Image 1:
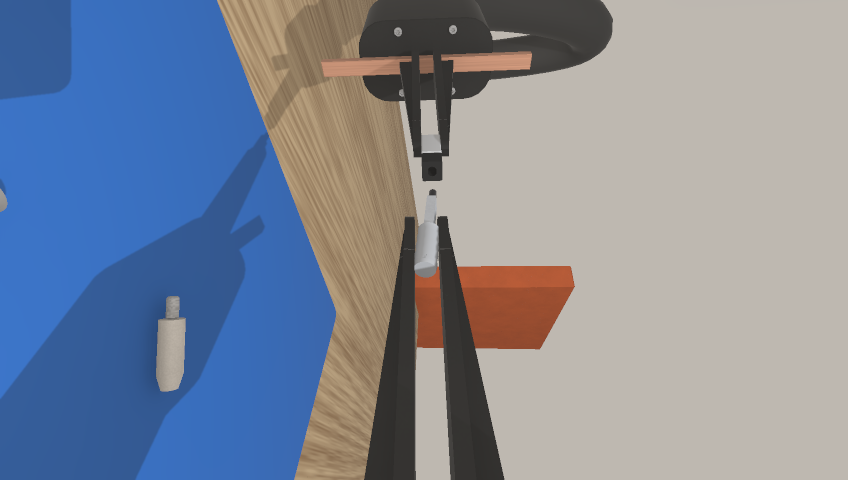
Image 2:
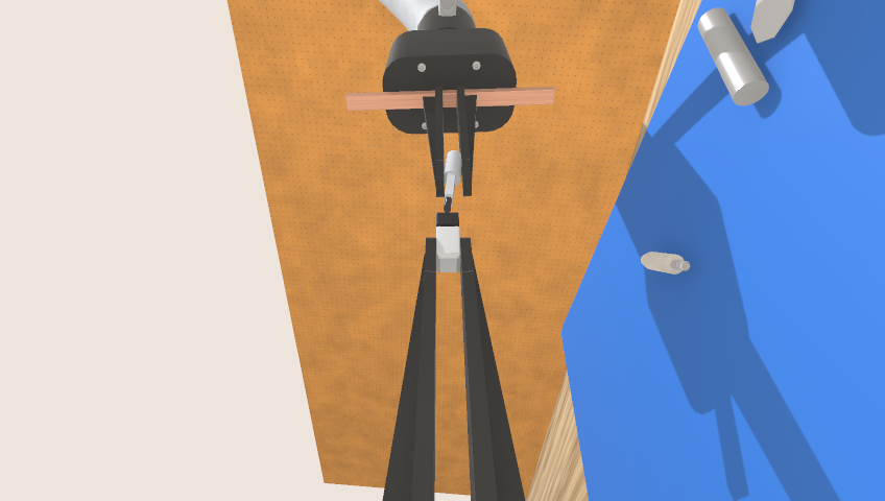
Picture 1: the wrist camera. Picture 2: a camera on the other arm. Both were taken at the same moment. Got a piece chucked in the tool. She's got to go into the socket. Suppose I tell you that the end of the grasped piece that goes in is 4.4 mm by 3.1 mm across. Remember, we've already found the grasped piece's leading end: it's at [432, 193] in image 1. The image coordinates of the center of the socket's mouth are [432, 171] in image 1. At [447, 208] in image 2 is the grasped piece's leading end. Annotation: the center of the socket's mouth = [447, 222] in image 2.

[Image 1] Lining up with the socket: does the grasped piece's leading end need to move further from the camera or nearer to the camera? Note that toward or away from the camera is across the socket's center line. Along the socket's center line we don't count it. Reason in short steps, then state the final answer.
Image 1: leading end at [432, 193], socket at [432, 171]
Image 2: leading end at [447, 208], socket at [447, 222]
Let g be the gap along the axis, d the offset away from image 1's camera, and s the offset to the right in image 1
s ≈ -0.2 mm
In image 1 it looks 8.9 mm out along the axis: 0.57 g + 0.82 d = 8.9
In image 2 it looks 5.6 mm out along the axis: 0.65 g - 0.76 d + 0.04 s = 5.6
Solving: g = 11.8 mm, d = 2.7 mm
=> Nearer
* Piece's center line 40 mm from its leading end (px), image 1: [425, 265]
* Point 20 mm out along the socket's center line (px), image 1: [433, 200]
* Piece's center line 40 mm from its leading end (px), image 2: [454, 159]
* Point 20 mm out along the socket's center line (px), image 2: [446, 192]
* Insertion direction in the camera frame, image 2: [0.01, 0.70, -0.71]
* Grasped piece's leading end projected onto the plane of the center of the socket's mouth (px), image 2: [447, 227]
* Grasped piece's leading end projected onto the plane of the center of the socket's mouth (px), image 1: [432, 176]

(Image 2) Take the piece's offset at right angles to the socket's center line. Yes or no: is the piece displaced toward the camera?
No
